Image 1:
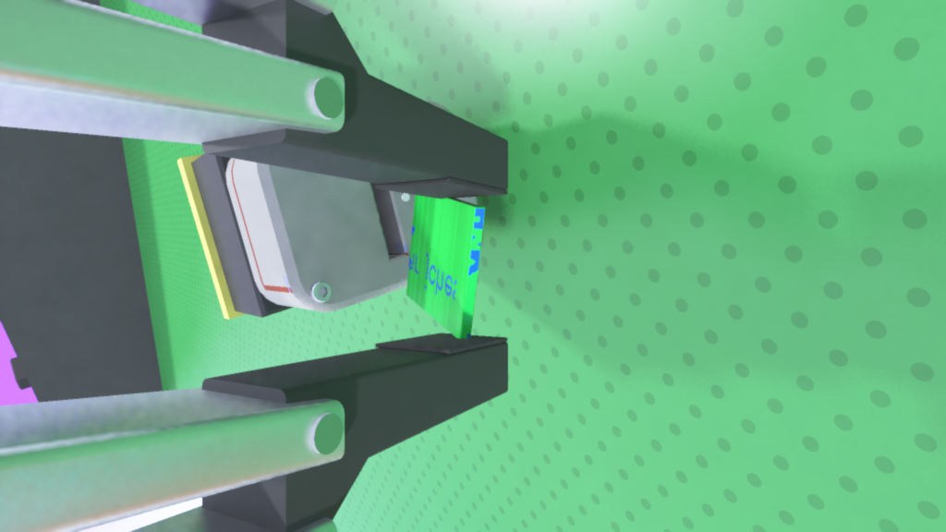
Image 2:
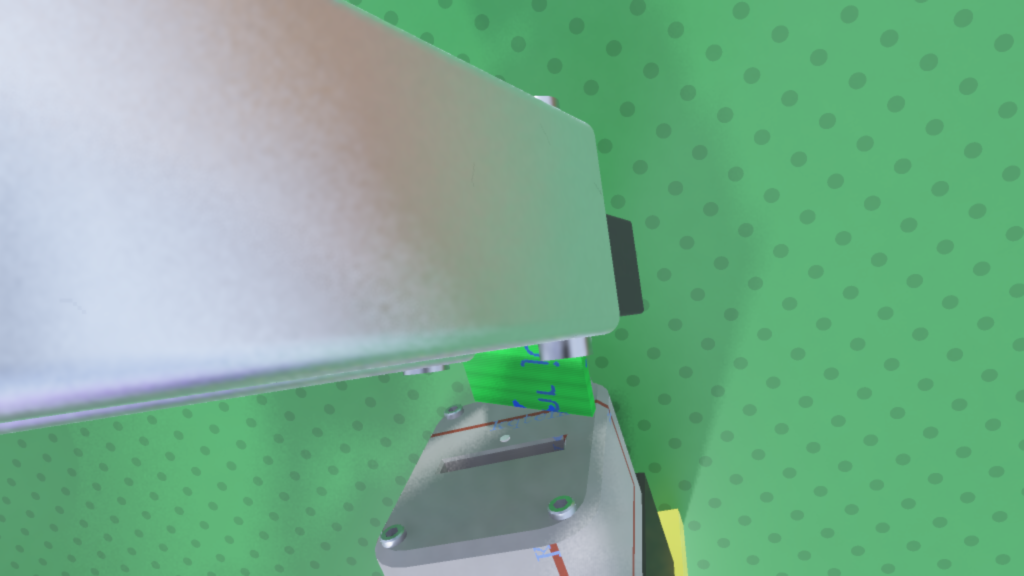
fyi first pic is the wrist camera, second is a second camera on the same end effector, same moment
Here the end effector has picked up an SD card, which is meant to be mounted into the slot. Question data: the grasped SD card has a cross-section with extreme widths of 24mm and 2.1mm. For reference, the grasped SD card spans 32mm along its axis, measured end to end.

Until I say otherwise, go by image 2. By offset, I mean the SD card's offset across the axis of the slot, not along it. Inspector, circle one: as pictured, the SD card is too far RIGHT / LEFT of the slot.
Right

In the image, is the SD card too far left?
No

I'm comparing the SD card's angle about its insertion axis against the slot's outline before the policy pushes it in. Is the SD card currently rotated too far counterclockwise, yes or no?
No.

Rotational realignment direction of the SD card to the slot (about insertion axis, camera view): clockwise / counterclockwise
counterclockwise

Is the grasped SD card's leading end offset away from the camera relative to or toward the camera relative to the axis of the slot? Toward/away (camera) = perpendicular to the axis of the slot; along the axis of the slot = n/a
Toward

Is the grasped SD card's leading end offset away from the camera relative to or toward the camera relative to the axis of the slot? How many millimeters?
3.2 mm toward

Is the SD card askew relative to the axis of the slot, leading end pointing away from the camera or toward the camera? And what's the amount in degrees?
16.1° away

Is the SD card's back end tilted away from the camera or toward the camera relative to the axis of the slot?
Toward
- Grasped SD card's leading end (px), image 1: [415, 242]
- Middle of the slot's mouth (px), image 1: [385, 202]
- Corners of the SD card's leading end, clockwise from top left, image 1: [415, 187], [424, 188], [414, 294], [405, 294]
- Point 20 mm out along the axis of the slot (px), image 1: [429, 194]
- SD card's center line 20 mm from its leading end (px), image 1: [447, 261]
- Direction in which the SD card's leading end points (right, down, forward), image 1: [-0.39, -0.22, 0.90]
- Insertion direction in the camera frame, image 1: [-0.56, 0.00, 0.83]
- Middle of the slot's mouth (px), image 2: [500, 454]
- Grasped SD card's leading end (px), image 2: [533, 405]
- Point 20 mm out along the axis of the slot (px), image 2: [465, 365]
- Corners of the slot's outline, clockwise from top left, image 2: [443, 460], [564, 436], [562, 448], [437, 472]
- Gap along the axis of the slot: 8.7 mm
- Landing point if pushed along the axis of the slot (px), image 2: [547, 444]
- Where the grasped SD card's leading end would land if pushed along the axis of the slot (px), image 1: [396, 243]

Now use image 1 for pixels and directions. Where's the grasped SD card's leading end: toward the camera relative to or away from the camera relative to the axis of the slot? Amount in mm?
1.5 mm away

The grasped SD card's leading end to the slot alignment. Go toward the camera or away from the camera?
Toward
